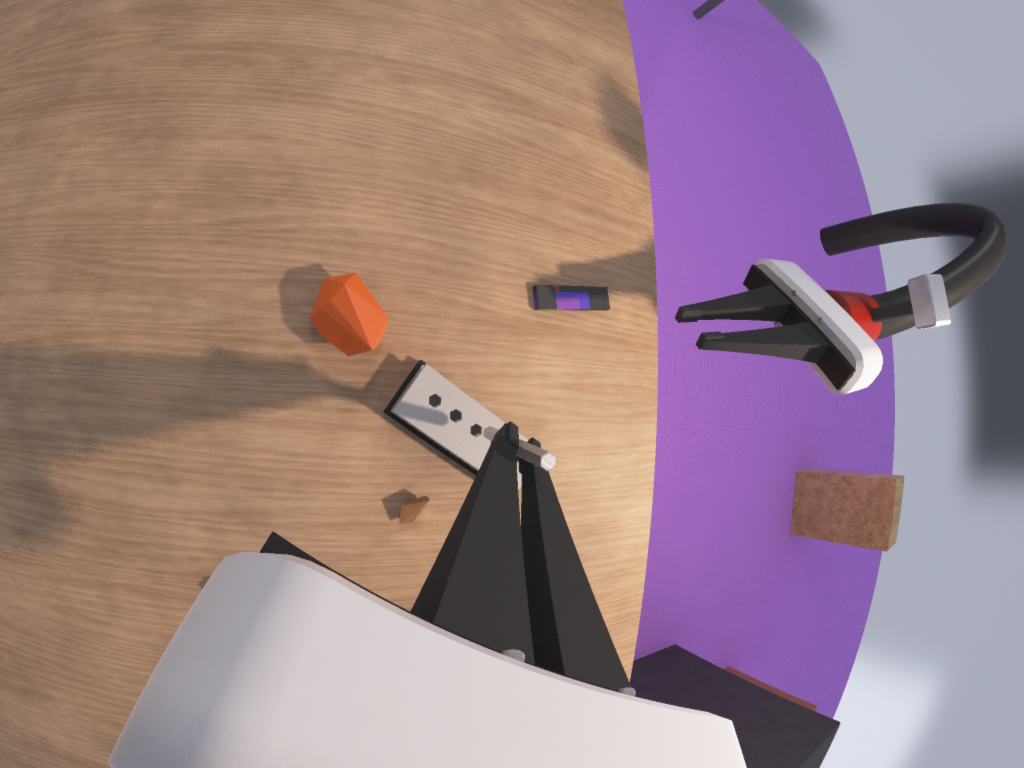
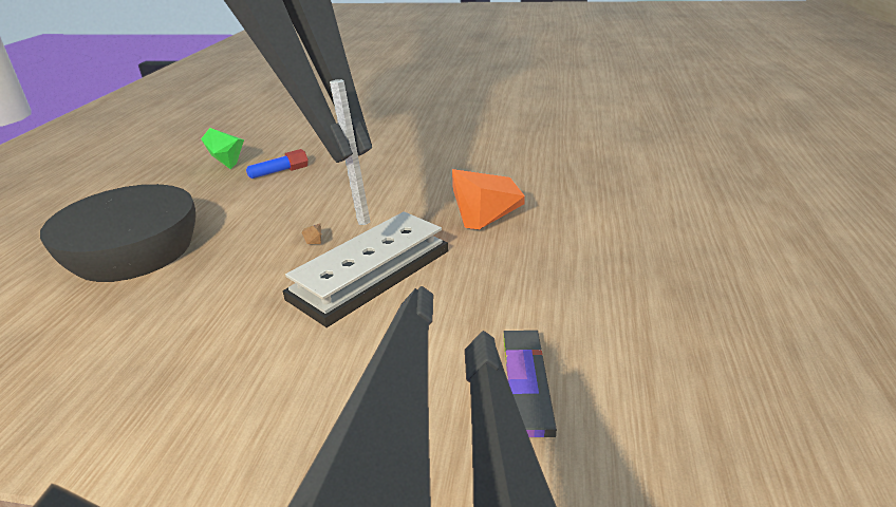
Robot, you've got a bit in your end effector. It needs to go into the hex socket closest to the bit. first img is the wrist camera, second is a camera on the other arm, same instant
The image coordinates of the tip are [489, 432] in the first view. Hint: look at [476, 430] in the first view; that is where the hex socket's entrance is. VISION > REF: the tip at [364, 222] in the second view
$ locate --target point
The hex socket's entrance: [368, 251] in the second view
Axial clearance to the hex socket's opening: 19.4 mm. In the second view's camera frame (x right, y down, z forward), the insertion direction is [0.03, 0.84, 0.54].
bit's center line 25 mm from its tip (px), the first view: [503, 440]
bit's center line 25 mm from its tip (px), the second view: [355, 180]
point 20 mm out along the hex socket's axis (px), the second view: [364, 221]
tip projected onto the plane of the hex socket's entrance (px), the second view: [367, 251]
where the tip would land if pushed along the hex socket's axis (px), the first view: [477, 430]

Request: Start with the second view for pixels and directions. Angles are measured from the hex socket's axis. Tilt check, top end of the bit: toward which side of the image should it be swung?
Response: Right

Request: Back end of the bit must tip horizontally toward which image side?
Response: Right

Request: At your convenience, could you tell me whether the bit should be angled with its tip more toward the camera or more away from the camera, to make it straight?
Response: Away
